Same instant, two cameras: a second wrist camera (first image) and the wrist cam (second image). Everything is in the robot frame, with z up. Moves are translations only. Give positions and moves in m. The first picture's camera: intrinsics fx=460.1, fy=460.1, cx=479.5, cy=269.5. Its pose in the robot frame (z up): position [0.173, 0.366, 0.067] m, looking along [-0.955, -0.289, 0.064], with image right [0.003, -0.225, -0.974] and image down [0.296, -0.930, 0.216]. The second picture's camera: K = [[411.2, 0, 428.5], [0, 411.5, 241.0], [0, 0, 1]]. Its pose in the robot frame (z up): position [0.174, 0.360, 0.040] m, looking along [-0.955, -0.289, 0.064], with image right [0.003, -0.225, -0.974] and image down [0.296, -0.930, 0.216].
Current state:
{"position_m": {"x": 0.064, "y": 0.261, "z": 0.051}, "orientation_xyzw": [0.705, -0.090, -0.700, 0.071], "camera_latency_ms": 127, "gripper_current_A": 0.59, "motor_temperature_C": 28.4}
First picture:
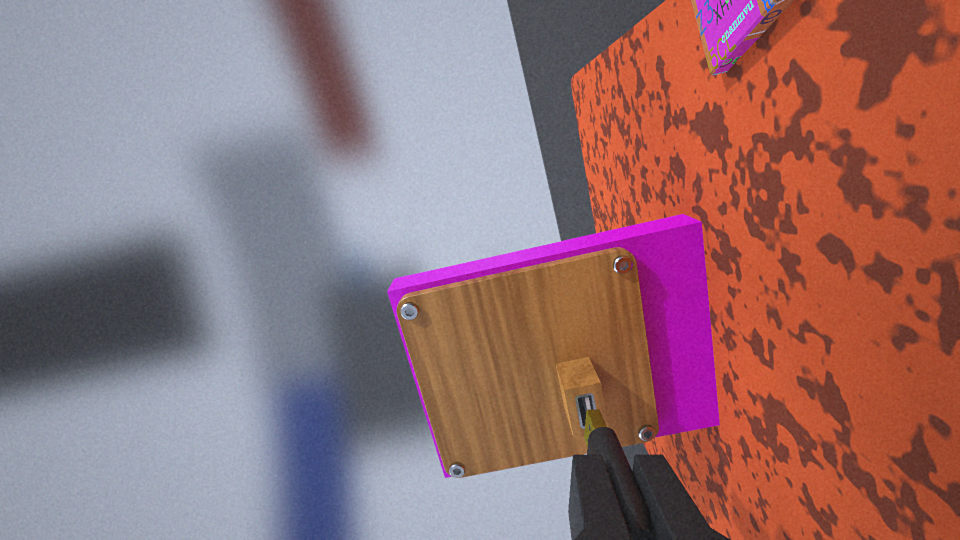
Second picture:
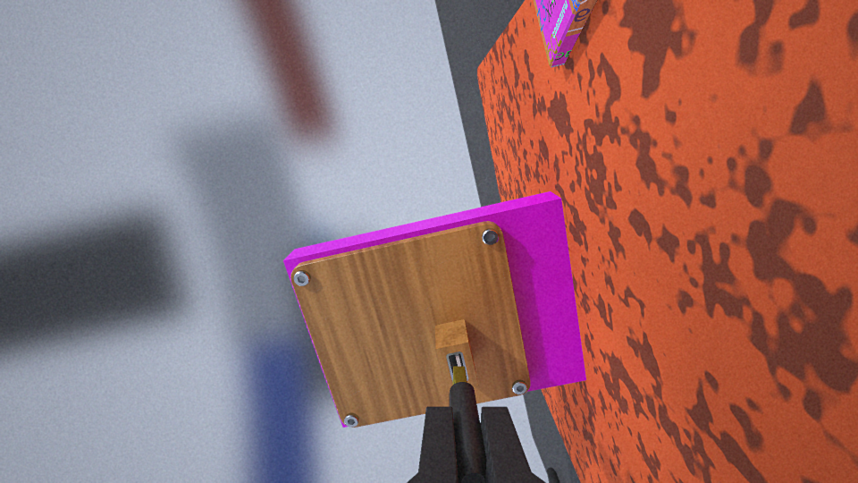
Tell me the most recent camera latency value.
127 ms

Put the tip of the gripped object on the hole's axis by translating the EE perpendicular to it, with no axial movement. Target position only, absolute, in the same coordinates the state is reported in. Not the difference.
{"x": 0.064, "y": 0.261, "z": 0.051}
